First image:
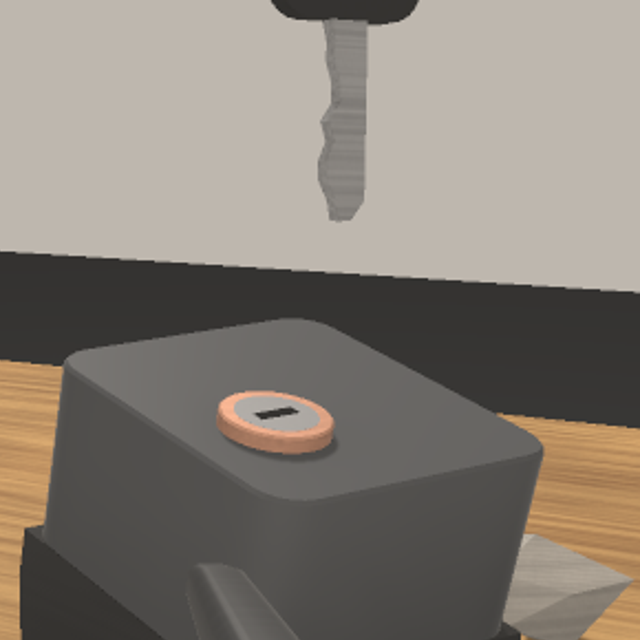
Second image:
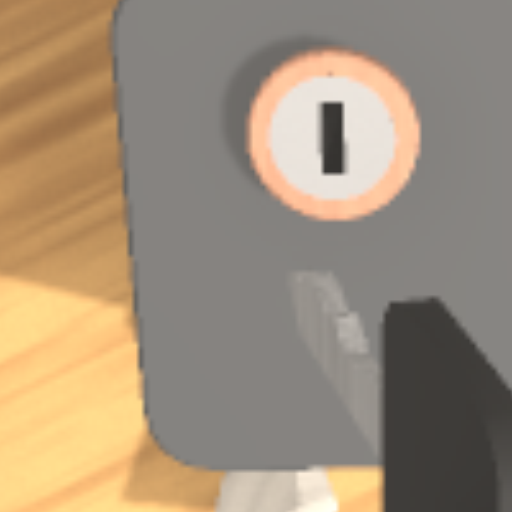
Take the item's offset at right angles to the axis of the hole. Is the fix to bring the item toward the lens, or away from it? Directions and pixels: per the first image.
Toward the lens, 3.0 mm.
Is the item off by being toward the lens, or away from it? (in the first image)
Away from the lens, 3.0 mm.
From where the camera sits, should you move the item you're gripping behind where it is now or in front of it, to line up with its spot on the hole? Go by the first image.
In front
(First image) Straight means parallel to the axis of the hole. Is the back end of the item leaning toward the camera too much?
No
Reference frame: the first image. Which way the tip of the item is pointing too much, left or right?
It points too much to the right.
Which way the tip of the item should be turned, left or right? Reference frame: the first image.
It should be turned to the left.
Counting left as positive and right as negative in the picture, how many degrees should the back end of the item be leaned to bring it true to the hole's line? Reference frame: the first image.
-9°
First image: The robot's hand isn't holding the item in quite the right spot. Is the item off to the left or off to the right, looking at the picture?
It's off to the right.
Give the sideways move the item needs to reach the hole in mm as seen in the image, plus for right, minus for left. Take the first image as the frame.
-4.2 mm
